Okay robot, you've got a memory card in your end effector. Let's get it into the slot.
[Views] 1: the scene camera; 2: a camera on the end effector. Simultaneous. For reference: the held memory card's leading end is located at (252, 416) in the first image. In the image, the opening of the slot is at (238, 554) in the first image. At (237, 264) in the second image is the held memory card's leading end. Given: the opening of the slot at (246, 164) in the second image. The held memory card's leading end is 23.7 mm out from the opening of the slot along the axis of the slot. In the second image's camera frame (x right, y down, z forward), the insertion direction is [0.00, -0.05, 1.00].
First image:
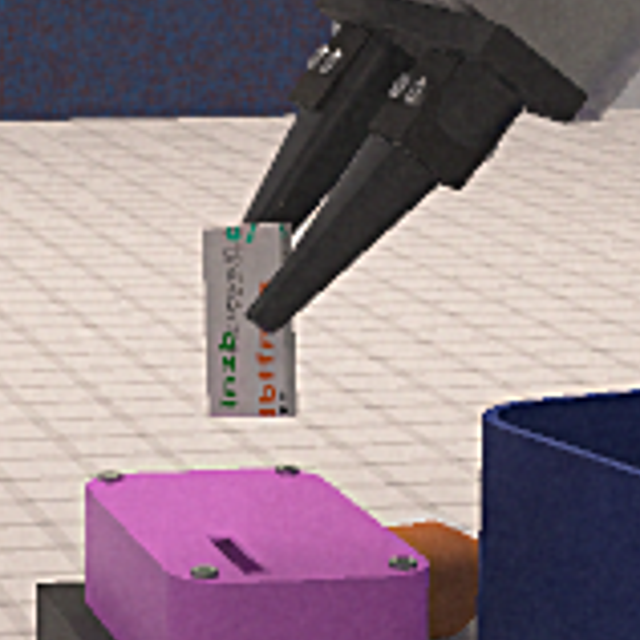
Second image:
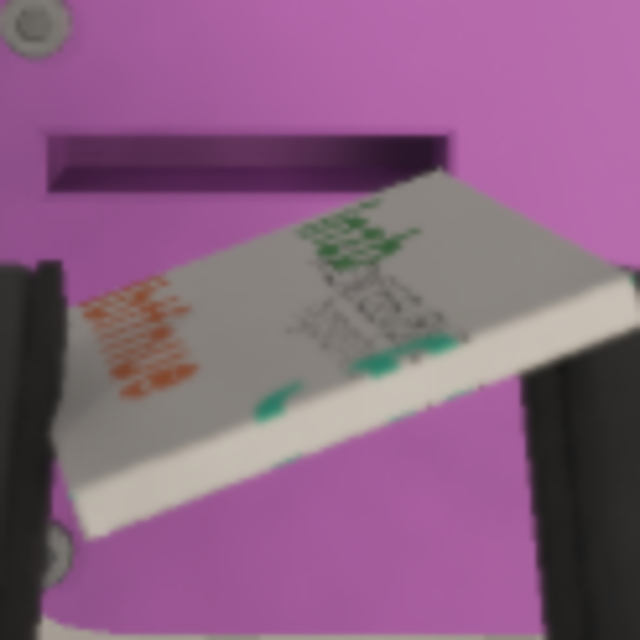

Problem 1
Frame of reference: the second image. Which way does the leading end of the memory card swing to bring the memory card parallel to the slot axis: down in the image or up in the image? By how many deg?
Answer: 0°
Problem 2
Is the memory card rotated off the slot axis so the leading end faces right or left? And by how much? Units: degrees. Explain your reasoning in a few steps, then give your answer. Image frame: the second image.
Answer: Leading end at (237, 264)
30 mm back along its center line: (354, 394)
If it were straight, that would be at (220, 401)
The difference has a component of 134.1 px right
At about 24.83 px/mm, that's 134.1 / 24.83 = 5.4 mm
Its tail end leans asin(5.4 / 30) = 10° that way, so its leading end points left
So: Left, 10°
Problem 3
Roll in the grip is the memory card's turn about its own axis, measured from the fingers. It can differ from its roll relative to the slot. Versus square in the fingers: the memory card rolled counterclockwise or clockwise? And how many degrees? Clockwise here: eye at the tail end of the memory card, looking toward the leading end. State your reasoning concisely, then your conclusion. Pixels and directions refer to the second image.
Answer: Across its leading end, its midline runs from (24, 344) to (444, 187)
Square in the fingers, that would run from (11, 272) to (456, 257)
So it's rolled about 19° counterclockwise
So: Counterclockwise, 19°
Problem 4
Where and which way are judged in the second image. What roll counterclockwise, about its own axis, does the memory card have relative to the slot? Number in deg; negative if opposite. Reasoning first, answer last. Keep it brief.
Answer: Across its leading end, its midline runs from (24, 344) to (444, 187)
Matched to the slot, that would run from (11, 272) to (456, 257)
So it's rolled about 19° counterclockwise
So: 19
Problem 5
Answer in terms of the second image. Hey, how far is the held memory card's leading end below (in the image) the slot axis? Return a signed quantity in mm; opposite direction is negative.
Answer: 2.0
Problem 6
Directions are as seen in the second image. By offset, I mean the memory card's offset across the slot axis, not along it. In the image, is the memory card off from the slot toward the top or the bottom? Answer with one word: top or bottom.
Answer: bottom
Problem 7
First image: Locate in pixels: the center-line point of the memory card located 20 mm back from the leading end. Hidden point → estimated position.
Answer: (248, 297)
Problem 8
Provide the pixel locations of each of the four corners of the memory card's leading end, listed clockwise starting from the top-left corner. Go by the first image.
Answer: (208, 416), (218, 416), (297, 416), (286, 417)
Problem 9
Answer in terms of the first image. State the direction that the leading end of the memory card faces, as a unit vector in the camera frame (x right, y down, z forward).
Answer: [0.04, 1.00, 0.04]
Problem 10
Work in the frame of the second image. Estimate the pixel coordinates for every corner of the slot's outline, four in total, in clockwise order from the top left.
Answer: (45, 135), (447, 135), (447, 194), (45, 194)
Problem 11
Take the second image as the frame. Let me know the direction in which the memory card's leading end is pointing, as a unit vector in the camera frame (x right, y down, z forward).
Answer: [-0.18, -0.04, 0.98]
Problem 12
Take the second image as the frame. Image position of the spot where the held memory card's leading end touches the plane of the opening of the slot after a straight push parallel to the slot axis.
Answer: (246, 196)
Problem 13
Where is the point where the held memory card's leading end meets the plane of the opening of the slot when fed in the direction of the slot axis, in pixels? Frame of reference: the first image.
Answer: (249, 554)
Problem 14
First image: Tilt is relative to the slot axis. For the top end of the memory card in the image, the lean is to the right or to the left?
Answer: left
